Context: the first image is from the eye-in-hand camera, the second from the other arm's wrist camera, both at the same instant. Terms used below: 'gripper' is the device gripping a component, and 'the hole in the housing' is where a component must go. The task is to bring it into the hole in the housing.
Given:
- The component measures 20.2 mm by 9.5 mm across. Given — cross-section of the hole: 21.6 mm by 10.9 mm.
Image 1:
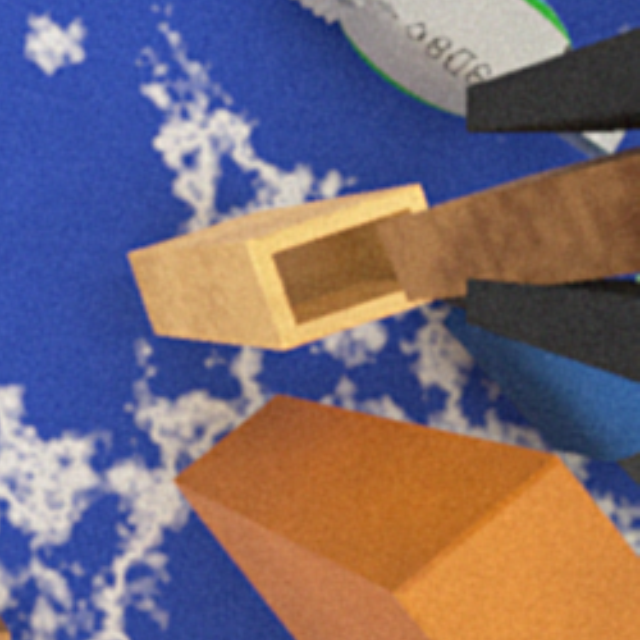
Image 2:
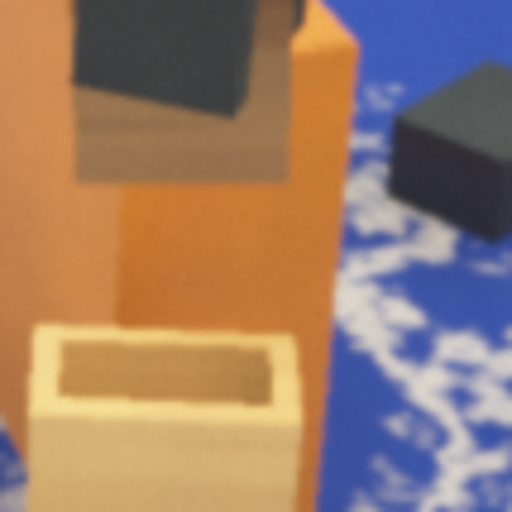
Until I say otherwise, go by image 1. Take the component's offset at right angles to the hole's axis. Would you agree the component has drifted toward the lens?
Yes
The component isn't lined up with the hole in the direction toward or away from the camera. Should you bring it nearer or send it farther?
Farther
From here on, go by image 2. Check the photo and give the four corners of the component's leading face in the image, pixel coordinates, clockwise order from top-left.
(78, 129), (287, 130), (289, 186), (74, 185)
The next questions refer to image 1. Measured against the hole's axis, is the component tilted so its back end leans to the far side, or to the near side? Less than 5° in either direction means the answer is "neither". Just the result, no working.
neither
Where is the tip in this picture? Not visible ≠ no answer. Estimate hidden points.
(469, 238)
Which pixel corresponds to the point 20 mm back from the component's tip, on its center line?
(609, 208)
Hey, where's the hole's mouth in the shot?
(353, 266)
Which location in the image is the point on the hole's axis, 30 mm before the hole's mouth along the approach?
(500, 260)
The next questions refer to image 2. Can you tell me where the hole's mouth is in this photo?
(165, 371)
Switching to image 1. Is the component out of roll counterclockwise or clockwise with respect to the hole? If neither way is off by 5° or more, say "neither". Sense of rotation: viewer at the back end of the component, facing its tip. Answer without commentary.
neither
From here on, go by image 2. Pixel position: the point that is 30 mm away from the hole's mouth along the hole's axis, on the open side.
(180, 111)
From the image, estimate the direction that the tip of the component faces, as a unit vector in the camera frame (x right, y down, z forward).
[0.04, 0.80, 0.59]
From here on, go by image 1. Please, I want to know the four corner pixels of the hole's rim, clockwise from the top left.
(270, 253), (410, 207), (436, 279), (296, 326)
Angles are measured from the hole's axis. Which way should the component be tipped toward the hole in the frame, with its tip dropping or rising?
rising
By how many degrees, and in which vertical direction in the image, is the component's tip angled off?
5.3° down
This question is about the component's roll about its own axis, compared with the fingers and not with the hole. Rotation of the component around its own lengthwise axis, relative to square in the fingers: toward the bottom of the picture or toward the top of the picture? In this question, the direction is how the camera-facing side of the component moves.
down
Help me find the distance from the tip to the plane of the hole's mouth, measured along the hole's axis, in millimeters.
27 mm
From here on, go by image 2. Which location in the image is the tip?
(182, 157)
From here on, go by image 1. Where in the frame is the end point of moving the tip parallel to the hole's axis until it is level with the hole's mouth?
(344, 247)
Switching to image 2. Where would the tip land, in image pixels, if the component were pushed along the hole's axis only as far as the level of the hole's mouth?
(168, 388)
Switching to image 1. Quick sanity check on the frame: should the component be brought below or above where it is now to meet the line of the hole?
Below
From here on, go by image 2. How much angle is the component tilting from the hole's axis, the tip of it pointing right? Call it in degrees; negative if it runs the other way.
2.8
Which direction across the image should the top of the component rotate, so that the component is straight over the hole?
Right
